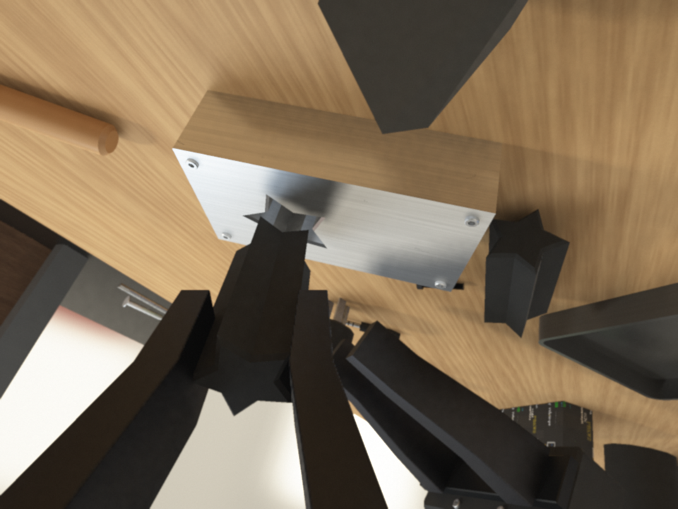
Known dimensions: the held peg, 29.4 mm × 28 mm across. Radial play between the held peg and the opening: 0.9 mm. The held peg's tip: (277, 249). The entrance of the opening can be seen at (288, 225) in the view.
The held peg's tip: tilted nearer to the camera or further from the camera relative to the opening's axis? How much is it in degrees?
33° further
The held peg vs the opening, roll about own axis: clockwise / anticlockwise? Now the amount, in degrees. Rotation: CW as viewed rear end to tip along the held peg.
3° anticlockwise
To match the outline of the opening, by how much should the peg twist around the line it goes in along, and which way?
Clockwise, 3°.
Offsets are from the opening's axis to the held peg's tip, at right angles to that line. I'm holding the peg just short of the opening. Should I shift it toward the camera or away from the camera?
I should shift it toward the camera.
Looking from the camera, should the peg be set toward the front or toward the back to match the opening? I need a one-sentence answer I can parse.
It should be set toward the front.
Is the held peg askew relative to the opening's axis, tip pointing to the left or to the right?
Left
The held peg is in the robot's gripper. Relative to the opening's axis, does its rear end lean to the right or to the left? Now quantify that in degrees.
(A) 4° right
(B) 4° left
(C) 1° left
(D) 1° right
A
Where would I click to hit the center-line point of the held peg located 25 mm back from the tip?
(267, 287)
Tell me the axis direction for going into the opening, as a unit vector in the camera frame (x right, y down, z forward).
[0.25, -0.85, 0.46]
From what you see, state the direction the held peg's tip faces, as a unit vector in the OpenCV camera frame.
[0.00, -0.52, 0.85]
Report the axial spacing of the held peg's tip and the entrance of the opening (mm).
10.4
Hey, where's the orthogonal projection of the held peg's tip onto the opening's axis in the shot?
(279, 248)
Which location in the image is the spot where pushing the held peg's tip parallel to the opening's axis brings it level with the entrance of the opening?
(285, 227)
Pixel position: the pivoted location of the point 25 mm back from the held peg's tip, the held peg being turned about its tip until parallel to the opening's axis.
(254, 308)
